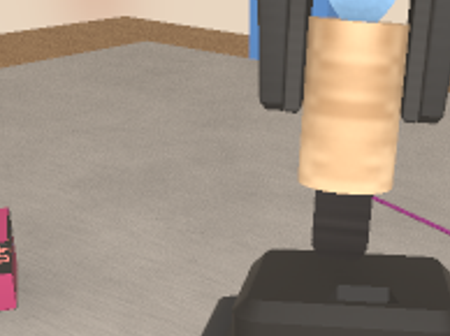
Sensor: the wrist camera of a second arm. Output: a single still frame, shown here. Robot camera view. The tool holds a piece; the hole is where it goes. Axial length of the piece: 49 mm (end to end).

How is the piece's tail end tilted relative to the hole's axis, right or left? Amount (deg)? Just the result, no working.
right, 2 deg
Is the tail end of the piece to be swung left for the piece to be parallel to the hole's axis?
yes
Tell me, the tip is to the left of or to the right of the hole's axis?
left
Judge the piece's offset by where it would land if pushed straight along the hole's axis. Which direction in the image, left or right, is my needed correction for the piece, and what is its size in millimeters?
Right, 4.1 mm
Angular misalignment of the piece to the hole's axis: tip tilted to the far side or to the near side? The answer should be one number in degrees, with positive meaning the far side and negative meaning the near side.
1
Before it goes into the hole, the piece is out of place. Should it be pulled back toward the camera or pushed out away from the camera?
Pulled back
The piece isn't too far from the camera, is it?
Yes, it is.
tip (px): (338, 255)
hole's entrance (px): (363, 293)
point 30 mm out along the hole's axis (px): (375, 86)
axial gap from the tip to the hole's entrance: 1.7 mm
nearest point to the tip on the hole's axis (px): (364, 283)
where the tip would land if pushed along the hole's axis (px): (338, 265)
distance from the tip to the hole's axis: 12.5 mm
